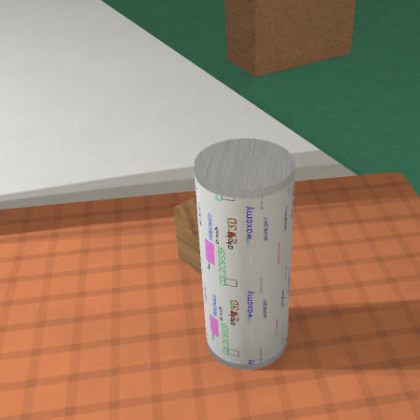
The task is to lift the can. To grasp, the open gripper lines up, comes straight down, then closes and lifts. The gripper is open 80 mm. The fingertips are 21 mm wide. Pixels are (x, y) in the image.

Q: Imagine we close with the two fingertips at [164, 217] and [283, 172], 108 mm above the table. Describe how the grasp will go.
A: It's held firmly, and lifts cleanly.
